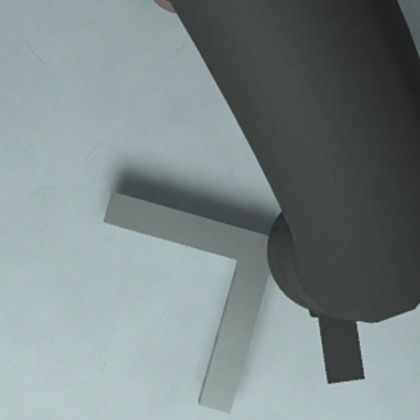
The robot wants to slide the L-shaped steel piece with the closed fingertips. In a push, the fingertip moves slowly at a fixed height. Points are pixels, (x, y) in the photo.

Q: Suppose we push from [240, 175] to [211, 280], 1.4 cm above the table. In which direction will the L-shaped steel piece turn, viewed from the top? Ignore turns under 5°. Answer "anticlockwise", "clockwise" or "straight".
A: straight
